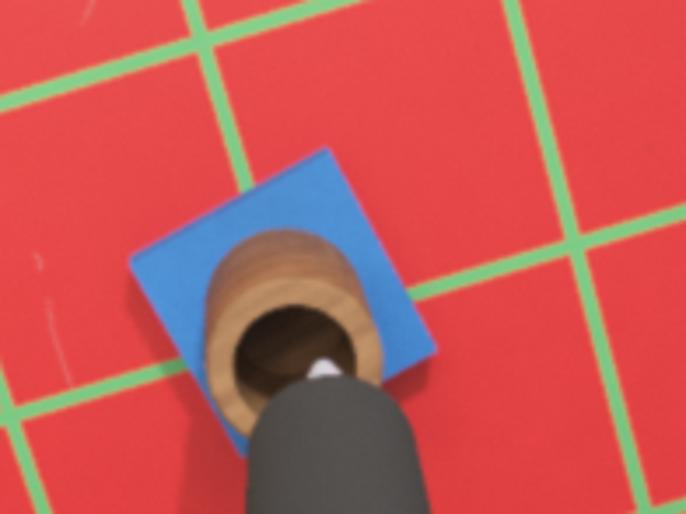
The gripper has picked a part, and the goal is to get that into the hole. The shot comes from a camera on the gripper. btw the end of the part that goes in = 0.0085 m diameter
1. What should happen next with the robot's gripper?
Move the part 8.3 mm down in the image. Then slide it straight in.

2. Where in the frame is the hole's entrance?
(294, 366)

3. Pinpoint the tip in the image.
(323, 371)

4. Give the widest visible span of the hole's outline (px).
126

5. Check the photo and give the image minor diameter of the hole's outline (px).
122

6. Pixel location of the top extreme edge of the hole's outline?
(294, 304)

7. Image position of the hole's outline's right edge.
(357, 365)

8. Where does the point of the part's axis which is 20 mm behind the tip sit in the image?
(331, 443)

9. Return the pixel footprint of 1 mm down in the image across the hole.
10.5

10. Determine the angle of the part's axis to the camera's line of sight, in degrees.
15

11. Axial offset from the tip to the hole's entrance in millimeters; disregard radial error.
Hard to tell when looking along the axis: roughly 35 to 58 mm. A look from the side would settle it.

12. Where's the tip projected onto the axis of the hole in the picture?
(313, 474)
